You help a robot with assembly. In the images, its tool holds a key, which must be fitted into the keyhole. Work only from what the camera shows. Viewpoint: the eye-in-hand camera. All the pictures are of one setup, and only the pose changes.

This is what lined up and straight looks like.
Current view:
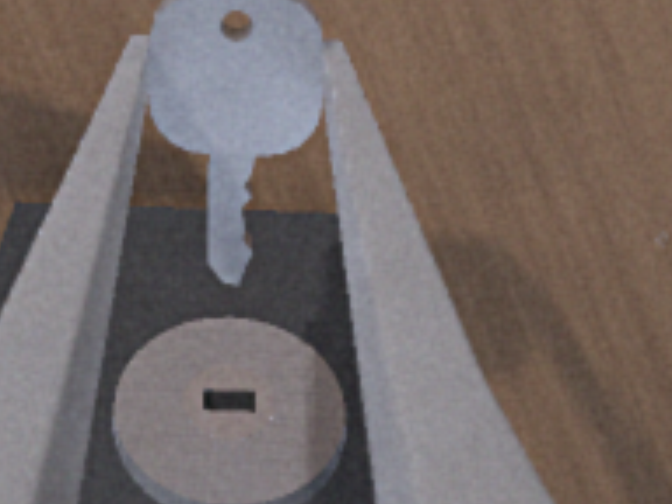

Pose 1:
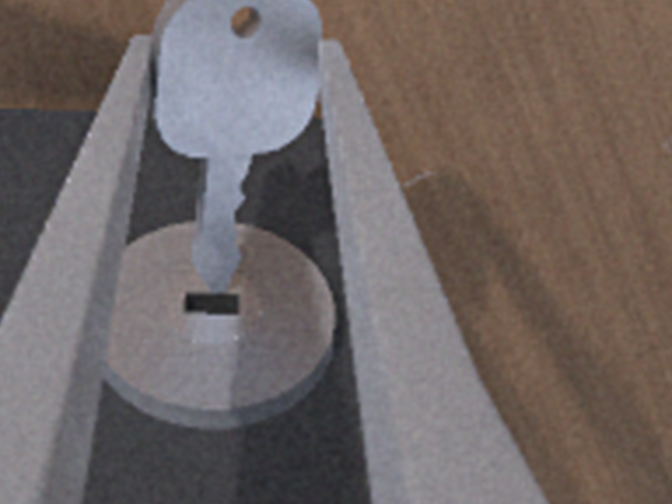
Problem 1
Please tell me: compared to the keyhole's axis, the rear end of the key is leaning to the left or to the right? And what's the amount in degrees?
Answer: 4° right
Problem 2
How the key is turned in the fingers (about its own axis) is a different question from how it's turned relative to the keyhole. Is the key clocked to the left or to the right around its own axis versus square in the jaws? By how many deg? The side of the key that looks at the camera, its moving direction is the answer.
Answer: 21° right
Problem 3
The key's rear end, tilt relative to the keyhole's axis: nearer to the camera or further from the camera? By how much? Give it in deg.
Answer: 8° further
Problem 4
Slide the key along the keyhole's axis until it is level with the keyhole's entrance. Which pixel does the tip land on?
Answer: (216, 288)

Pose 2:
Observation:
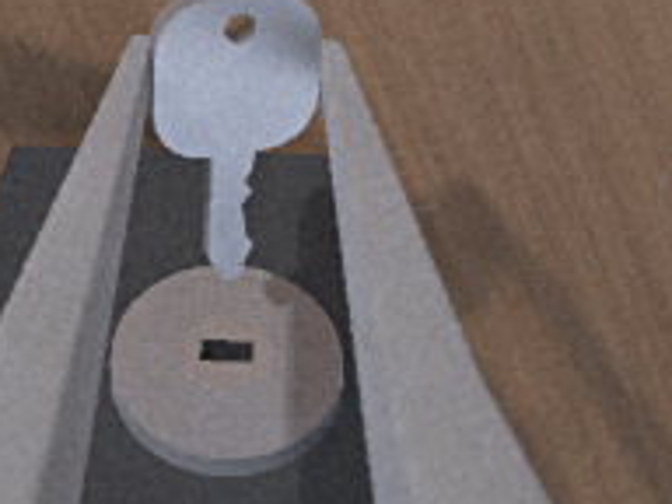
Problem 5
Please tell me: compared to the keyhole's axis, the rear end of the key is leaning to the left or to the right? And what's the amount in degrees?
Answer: 0°
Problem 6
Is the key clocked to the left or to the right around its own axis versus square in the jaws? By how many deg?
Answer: 18° right
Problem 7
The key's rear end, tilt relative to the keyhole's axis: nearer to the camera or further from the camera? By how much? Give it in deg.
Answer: 2° further
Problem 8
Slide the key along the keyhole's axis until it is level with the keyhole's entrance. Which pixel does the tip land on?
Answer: (228, 338)

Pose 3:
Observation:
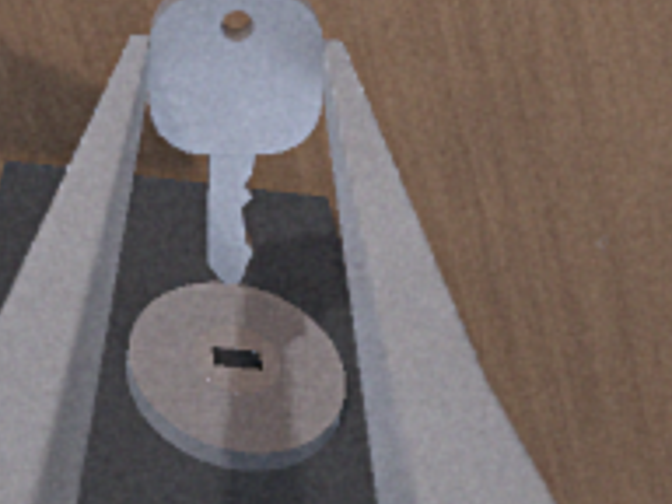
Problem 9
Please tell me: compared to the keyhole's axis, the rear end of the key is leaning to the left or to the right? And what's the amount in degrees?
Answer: 8° left
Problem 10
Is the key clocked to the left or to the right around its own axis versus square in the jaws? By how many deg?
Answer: 4° right
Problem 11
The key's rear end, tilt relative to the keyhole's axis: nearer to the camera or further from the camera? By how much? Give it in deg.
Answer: 2° nearer
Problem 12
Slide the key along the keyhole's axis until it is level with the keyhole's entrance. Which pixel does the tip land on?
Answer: (210, 396)

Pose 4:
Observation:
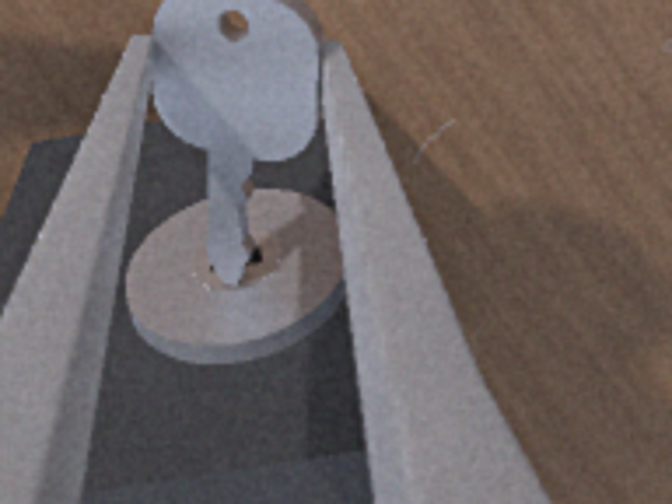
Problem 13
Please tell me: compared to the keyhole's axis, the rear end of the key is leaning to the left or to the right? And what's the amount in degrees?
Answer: 12° right
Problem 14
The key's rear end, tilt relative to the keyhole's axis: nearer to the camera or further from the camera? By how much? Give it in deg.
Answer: 2° nearer
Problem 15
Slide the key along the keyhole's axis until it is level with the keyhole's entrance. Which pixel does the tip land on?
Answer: (234, 282)
